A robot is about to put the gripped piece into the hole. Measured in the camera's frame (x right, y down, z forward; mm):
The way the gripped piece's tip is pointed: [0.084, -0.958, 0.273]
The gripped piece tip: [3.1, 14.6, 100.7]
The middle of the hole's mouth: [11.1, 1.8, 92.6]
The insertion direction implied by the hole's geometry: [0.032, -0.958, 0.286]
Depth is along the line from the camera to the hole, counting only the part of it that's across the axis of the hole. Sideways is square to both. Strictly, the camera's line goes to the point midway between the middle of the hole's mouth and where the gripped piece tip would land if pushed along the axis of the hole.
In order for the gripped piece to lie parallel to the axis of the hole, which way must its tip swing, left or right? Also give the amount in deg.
3 degrees left
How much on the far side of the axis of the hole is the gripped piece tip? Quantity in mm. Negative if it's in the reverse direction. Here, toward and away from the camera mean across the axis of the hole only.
+10.9
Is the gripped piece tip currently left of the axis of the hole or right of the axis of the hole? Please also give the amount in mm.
8.5 mm left
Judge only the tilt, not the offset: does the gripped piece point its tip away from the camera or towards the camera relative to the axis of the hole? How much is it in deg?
0 degrees
